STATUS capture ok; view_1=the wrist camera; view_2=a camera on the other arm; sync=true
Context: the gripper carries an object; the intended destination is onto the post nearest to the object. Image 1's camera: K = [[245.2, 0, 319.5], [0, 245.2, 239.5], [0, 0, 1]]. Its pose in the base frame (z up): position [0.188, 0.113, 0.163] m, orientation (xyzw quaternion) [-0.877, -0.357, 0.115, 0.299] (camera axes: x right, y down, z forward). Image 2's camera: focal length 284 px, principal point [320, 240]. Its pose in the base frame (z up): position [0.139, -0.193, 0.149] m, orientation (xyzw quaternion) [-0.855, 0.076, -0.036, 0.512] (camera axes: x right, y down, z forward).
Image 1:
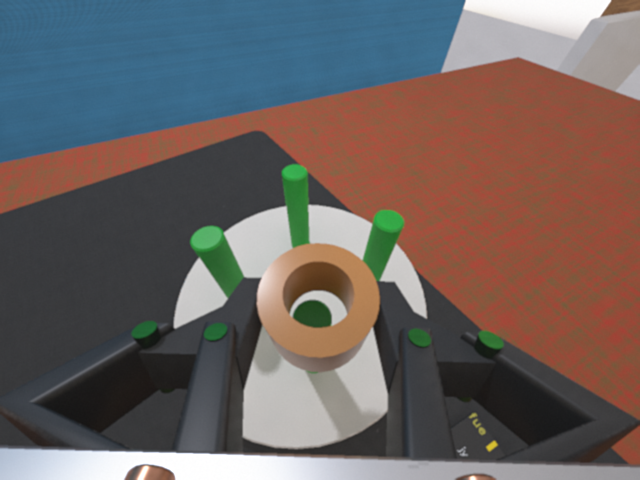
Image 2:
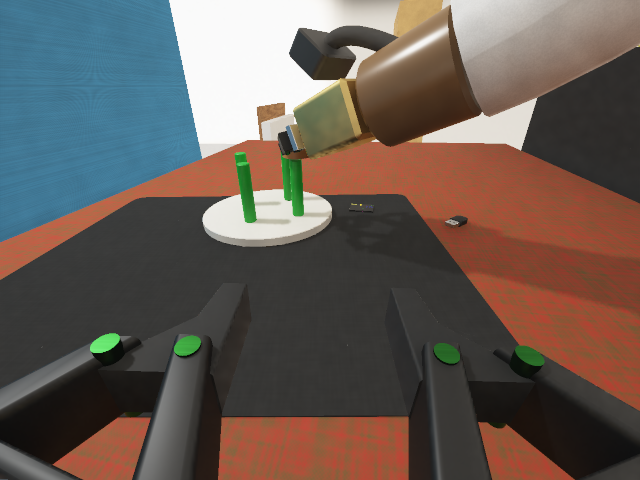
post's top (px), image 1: [312, 317]
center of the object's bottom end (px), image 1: [318, 317]
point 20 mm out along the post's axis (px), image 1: [311, 292]
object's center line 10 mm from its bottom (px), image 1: [318, 305]
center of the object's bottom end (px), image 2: [297, 156]
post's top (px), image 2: [295, 159]
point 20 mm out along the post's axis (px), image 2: [294, 140]
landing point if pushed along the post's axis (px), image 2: [297, 158]
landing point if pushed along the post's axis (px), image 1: [318, 320]

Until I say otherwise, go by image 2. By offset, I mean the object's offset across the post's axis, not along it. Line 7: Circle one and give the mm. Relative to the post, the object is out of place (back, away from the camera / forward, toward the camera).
Back, away from the camera, 1 mm

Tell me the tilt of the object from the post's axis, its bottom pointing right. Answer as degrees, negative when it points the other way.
0.3

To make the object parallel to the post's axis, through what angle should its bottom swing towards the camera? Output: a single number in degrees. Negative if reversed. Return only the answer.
0.3

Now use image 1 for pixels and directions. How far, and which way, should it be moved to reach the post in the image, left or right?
2 mm left

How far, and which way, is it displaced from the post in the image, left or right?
2 mm right
